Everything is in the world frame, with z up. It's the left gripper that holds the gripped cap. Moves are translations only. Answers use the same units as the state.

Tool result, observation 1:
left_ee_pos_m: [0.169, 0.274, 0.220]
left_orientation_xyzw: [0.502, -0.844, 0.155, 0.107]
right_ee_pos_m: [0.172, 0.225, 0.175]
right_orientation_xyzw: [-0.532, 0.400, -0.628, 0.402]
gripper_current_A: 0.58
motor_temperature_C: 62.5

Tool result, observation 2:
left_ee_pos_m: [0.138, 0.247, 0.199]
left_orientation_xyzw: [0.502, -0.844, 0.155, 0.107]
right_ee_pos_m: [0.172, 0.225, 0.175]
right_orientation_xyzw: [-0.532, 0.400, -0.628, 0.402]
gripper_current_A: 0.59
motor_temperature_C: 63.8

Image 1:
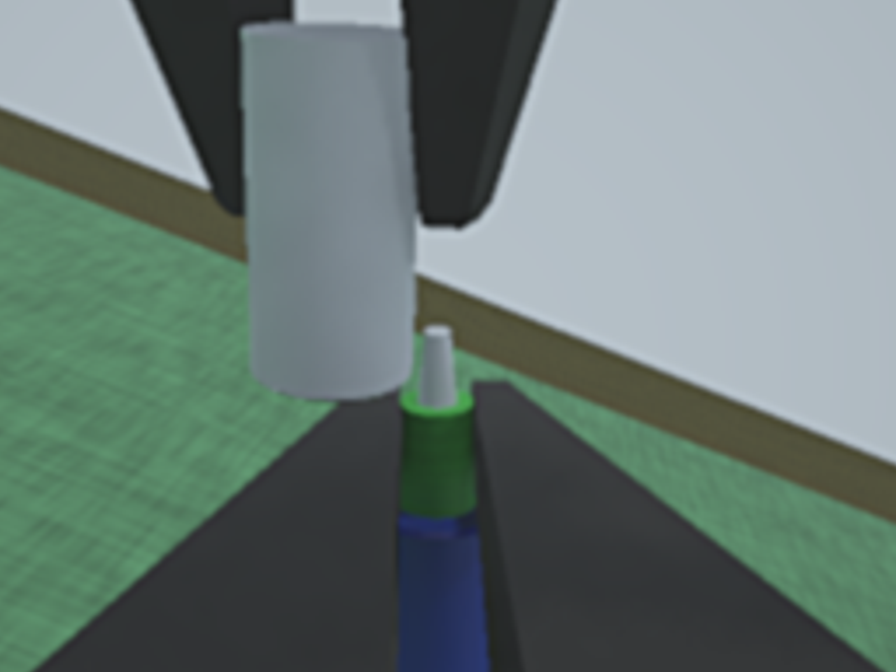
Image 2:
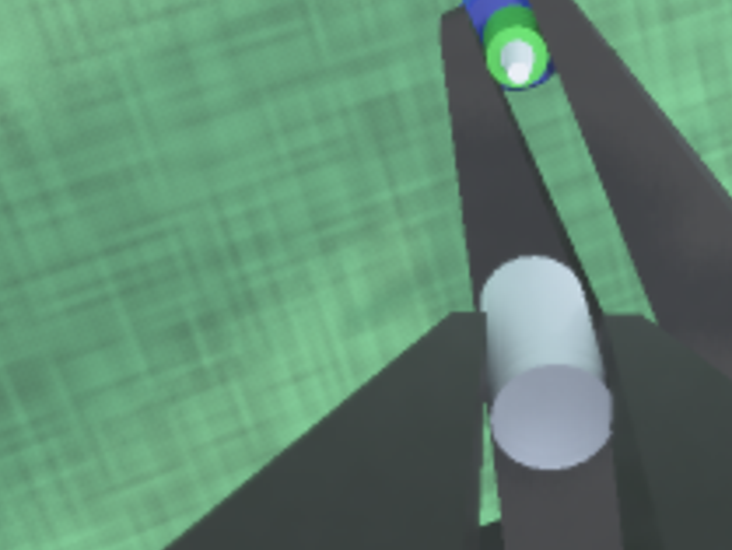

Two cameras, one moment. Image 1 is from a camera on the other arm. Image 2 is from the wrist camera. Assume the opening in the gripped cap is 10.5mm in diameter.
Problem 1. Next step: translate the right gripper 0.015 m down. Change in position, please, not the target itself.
[0.000, 0.000, -0.015]

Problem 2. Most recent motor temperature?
63.8 C

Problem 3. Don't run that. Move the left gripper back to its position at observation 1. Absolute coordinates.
[0.169, 0.274, 0.220]
